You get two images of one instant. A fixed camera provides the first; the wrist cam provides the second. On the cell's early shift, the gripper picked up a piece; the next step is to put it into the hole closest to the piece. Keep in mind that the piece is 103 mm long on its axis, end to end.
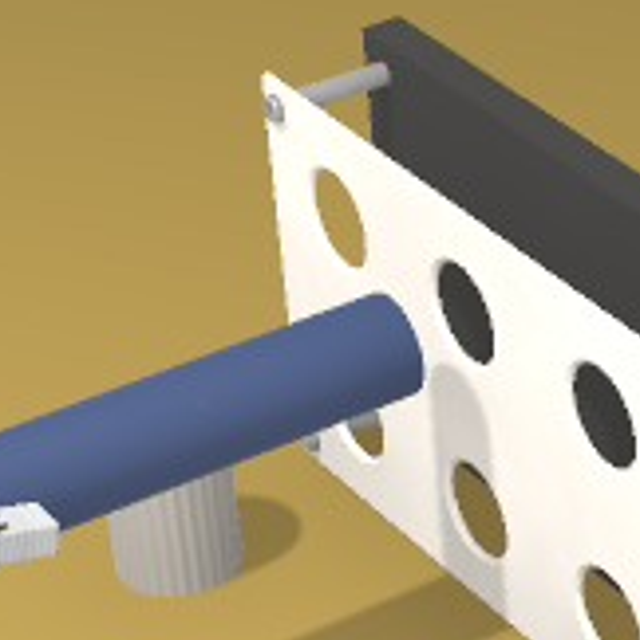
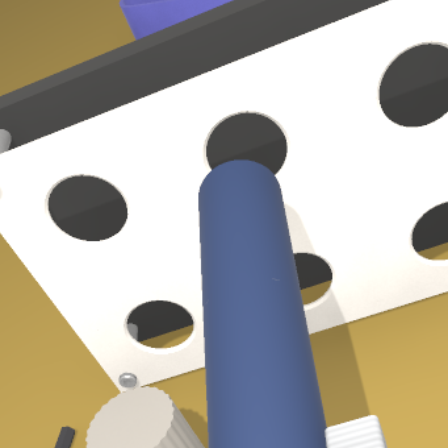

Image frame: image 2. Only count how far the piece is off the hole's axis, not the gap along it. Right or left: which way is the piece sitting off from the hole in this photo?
left

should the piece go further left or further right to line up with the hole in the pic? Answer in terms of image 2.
further right

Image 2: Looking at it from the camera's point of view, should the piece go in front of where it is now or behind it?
front
